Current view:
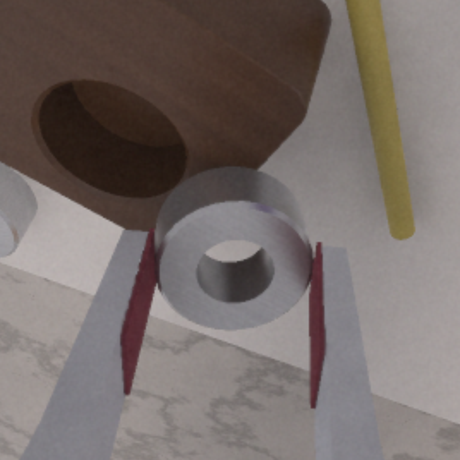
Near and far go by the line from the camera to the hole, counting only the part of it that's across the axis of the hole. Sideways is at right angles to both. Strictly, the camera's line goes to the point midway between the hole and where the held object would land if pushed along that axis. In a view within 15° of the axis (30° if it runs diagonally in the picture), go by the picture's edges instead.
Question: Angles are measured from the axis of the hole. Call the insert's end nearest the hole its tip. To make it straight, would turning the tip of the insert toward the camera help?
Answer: Yes
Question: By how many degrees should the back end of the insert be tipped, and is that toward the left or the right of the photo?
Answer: 11°, toward the left.
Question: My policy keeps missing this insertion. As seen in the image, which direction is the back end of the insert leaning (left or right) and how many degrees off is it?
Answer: Right, 11 degrees
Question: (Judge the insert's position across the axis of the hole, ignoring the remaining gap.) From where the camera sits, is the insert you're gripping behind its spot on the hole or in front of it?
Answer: Behind
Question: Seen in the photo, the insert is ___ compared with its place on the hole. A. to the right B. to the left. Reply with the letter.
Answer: A
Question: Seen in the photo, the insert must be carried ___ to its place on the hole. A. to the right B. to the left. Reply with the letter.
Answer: B
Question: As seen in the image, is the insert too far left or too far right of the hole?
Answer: Too far right
